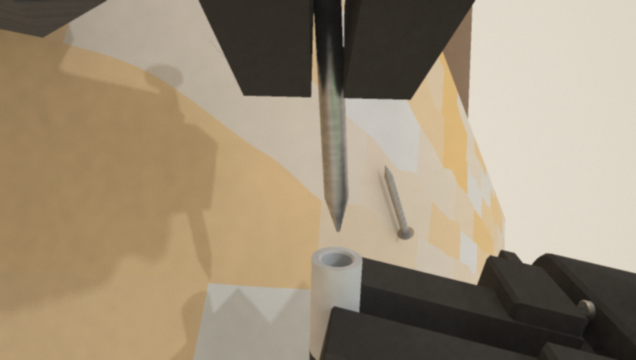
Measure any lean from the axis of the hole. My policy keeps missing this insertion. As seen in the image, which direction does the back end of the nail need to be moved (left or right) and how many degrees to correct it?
Right, 5 degrees
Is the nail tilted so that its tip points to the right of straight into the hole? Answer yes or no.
yes
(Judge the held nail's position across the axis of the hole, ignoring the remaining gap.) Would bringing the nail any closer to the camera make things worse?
No
